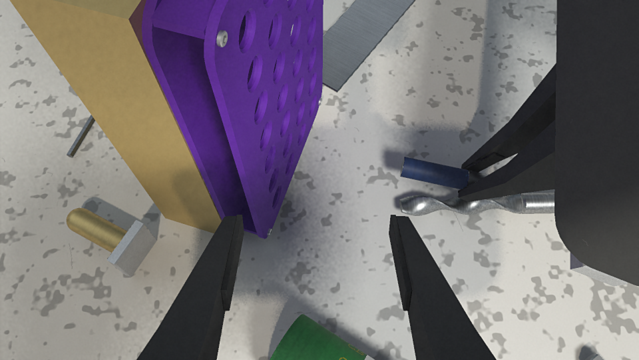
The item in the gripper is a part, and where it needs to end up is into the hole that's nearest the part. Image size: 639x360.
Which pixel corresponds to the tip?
(401, 166)
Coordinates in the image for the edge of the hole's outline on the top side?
(304, 124)
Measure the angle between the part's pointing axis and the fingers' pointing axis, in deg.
70
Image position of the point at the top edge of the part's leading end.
(404, 156)
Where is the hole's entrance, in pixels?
(301, 134)
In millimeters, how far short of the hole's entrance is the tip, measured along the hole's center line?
54.4 mm
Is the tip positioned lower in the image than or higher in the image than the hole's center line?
Lower
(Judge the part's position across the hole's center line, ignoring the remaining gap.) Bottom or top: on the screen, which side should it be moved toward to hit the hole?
top
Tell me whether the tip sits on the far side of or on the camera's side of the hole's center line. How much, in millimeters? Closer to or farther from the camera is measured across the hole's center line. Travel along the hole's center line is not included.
Can't tell exactly from this view: somewhere between 1.0 mm to the camera's side and 10.0 mm to the far side. A closer look or another angle would help.
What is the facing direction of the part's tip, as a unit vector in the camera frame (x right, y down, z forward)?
[-0.98, -0.21, 0.06]
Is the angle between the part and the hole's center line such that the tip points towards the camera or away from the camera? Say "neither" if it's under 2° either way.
Towards
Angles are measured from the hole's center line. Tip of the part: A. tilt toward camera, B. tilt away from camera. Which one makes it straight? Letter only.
B
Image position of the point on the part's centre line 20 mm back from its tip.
(440, 174)
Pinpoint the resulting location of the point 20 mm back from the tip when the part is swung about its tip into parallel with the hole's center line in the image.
(440, 177)
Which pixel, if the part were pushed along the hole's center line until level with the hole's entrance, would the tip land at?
(301, 138)
